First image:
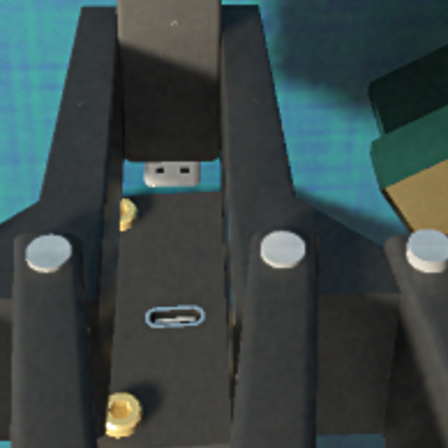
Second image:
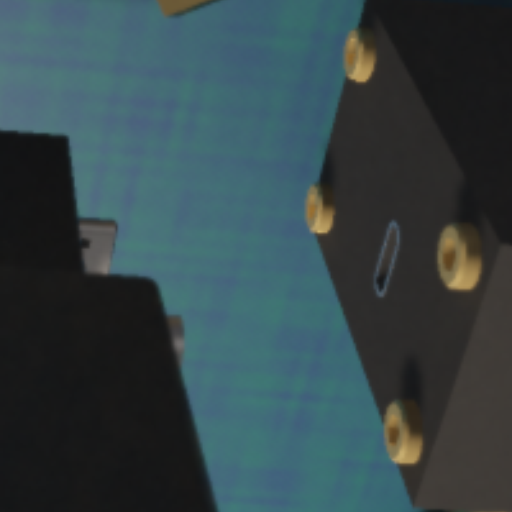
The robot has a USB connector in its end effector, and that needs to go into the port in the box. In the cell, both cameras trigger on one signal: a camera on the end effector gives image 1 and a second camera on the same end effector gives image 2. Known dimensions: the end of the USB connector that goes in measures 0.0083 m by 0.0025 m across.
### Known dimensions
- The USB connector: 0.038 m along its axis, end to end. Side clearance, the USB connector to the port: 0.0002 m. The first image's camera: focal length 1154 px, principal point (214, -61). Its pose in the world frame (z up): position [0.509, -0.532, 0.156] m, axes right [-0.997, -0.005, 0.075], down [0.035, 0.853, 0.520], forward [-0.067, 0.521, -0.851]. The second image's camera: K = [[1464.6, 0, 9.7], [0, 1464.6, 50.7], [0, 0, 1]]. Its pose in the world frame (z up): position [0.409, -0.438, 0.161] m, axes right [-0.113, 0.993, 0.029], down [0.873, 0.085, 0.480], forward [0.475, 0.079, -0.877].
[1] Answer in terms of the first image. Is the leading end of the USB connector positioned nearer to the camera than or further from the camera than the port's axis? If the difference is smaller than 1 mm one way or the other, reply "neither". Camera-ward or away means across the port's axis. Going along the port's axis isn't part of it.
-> Nearer
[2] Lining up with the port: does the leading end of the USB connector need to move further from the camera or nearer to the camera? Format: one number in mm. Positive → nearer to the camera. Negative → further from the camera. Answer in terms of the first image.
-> -2
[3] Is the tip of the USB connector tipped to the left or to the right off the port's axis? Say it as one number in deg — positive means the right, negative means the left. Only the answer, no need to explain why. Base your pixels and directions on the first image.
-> 0.0
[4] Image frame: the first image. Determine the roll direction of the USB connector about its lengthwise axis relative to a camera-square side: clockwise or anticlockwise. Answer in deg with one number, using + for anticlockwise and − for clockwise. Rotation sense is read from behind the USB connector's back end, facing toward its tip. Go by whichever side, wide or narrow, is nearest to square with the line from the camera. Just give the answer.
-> -1.0
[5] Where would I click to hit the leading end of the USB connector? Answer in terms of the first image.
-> (172, 181)
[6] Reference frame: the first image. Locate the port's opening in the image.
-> (175, 316)
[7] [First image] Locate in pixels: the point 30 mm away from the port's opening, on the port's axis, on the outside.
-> (172, 181)
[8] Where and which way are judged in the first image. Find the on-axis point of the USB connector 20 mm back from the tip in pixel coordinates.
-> (170, 74)
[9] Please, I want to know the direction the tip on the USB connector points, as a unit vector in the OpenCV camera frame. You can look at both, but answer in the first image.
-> [-0.01, 0.85, 0.52]
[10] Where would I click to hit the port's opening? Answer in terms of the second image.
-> (387, 259)
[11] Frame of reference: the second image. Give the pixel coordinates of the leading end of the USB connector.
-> (111, 251)
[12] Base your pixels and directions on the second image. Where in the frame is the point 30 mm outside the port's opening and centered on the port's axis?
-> (129, 239)
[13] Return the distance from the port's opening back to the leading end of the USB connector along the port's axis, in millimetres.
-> 32
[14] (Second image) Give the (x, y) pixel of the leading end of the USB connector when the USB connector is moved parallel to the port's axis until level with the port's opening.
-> (392, 272)
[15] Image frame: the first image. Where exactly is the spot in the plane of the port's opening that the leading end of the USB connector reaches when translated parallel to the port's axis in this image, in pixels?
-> (175, 328)
